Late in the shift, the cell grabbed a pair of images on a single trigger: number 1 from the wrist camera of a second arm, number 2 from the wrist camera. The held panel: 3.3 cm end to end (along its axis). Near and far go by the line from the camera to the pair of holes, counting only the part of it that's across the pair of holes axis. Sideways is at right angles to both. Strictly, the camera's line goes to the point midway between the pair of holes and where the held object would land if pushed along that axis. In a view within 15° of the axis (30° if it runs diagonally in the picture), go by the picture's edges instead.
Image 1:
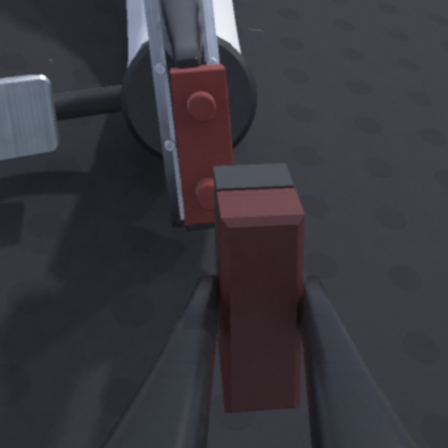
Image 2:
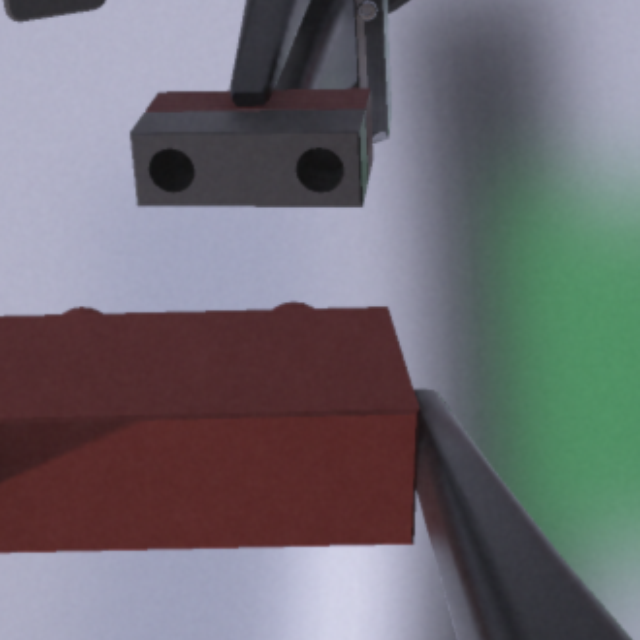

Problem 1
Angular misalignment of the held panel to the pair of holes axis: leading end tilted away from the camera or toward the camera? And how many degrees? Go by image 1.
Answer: Toward, 12°

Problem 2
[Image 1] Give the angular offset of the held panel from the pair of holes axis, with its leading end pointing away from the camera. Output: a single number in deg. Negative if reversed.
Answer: -12

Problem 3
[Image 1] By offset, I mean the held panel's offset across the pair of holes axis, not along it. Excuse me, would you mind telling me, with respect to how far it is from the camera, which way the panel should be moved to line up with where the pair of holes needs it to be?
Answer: Nearer the camera

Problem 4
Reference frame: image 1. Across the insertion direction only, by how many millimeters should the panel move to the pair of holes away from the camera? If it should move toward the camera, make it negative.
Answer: -3.9 mm

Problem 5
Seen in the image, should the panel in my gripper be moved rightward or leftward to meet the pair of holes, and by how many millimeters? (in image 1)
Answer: Rightward, 6.2 mm

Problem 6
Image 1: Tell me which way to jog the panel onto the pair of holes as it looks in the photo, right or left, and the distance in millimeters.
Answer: Right, 6.2 millimeters

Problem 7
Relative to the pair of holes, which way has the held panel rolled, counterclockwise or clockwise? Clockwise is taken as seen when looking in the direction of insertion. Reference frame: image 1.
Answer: Clockwise

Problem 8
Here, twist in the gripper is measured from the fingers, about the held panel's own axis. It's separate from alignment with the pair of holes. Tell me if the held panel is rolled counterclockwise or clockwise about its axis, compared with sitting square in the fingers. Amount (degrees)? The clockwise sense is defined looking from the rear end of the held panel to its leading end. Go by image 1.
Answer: Counterclockwise, 1°
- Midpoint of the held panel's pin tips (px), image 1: [206, 153]
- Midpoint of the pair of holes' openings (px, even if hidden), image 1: [249, 255]
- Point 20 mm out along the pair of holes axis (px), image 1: [241, 211]
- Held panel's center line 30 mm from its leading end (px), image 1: [202, 138]
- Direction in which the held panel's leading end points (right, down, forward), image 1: [0.10, 0.17, -0.98]
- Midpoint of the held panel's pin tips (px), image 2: [188, 331]
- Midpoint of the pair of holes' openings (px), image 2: [244, 170]
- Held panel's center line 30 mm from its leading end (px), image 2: [188, 469]
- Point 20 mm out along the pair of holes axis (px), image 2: [224, 217]
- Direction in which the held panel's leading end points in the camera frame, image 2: [0.00, -0.36, 0.93]
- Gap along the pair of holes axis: 68.1 mm
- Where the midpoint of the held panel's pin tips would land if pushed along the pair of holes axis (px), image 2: [270, 139]
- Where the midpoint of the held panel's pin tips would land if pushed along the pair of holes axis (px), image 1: [222, 276]
